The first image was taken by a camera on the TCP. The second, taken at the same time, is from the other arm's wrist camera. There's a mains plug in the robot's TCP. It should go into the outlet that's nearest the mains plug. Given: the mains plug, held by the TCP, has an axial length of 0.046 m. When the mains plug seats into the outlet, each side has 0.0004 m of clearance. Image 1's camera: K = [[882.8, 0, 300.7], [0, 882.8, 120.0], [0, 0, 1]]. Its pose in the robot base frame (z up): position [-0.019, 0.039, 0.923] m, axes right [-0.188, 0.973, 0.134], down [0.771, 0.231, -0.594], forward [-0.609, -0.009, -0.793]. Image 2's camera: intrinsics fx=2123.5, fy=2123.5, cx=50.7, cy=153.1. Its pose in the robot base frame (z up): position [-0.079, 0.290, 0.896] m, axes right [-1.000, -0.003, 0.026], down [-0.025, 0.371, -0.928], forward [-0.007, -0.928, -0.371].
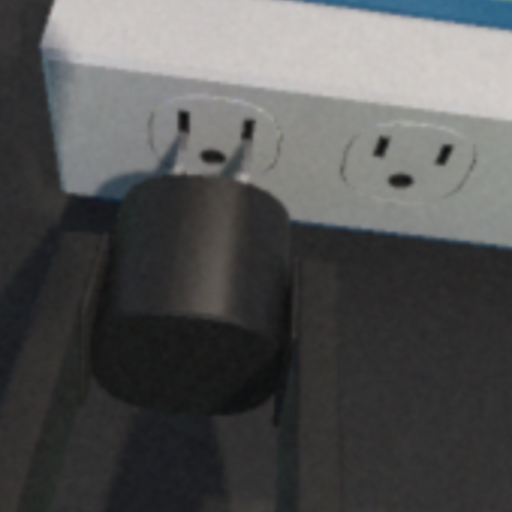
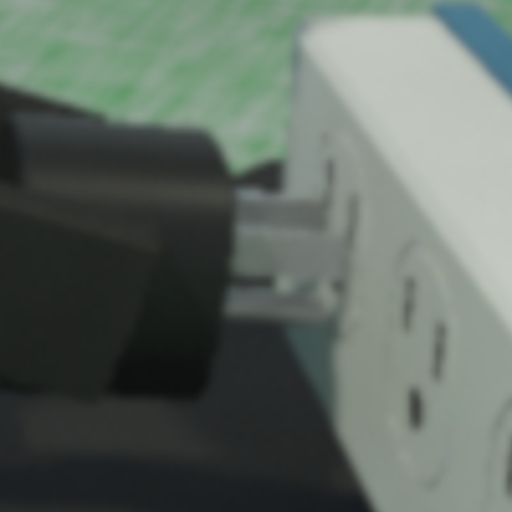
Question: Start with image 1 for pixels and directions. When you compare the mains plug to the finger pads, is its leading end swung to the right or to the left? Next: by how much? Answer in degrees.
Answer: 0.4° left
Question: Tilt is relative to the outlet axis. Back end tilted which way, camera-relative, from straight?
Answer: Toward the camera.
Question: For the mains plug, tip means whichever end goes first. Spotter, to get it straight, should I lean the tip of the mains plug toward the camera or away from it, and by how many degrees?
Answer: Toward the camera, 5.9°
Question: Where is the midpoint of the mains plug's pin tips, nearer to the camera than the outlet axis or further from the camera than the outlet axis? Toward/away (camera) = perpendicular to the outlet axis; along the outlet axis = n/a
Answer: further
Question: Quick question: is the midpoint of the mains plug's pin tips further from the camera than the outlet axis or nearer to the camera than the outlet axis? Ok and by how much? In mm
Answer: 6 mm further
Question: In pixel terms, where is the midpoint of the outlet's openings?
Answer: (214,140)
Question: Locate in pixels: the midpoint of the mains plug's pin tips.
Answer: (214,160)
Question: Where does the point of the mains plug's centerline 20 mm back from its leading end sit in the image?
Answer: (203,241)
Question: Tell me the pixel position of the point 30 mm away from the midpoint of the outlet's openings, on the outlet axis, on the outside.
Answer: (194,275)
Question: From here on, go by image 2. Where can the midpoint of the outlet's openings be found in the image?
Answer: (338,233)
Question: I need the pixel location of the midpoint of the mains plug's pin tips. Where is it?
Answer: (328,272)
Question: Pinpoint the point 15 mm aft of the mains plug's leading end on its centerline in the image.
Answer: (224,265)
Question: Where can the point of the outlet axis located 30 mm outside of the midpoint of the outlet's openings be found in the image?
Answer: (123,239)
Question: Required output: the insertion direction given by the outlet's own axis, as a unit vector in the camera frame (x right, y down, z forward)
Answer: [0.99, -0.02, 0.13]
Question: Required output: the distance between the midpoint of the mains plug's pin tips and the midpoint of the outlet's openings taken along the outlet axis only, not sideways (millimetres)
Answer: 1
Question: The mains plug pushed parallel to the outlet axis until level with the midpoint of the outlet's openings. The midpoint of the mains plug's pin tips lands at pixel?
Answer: (335,272)
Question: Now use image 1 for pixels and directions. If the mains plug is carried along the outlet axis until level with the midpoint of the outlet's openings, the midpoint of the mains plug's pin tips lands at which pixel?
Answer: (215,156)
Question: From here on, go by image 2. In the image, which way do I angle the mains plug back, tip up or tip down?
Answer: Tip up
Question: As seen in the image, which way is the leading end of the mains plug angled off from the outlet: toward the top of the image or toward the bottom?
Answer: bottom
